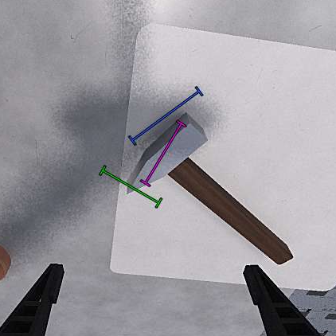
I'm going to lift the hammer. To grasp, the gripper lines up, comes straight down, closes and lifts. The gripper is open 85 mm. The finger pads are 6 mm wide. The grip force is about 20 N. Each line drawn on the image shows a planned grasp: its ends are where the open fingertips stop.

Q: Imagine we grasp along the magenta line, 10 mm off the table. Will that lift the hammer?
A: No
